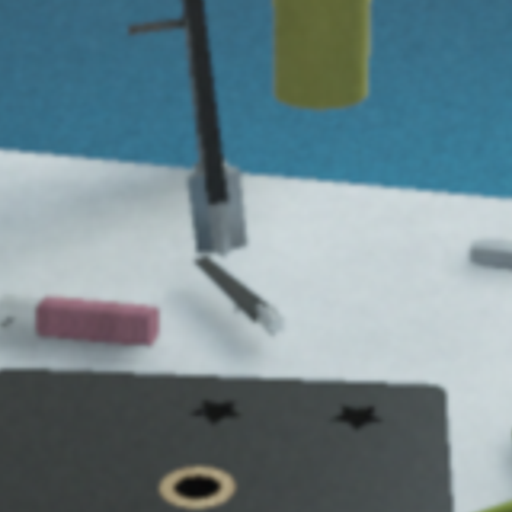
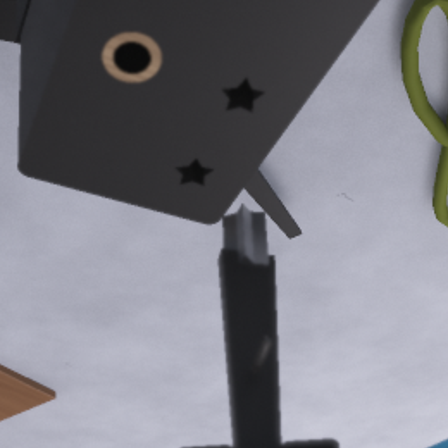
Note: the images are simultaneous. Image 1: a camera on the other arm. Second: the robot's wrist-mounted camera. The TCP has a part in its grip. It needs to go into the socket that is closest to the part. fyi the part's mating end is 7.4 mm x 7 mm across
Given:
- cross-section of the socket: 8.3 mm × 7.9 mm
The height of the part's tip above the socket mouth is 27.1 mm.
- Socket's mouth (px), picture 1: (216, 411)
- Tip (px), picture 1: (221, 247)
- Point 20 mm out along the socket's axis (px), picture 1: (213, 289)
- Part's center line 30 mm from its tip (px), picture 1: (197, 39)
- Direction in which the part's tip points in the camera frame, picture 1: [0.08, 0.84, 0.53]
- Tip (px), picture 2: (244, 219)
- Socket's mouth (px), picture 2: (242, 96)
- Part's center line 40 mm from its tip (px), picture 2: (255, 416)
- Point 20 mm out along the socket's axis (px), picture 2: (251, 183)
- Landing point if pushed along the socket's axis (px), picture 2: (231, 99)
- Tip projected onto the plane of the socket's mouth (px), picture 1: (224, 416)
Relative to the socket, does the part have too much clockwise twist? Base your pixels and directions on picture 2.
No.
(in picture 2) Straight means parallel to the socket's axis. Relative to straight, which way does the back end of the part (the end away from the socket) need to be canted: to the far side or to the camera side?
Far side
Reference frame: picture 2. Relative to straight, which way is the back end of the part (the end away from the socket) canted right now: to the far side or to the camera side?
Camera side
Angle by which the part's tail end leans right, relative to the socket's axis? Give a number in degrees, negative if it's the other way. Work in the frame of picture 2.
-2
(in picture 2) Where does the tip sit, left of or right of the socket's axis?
Left
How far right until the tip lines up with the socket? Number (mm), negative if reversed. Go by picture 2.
+2.0
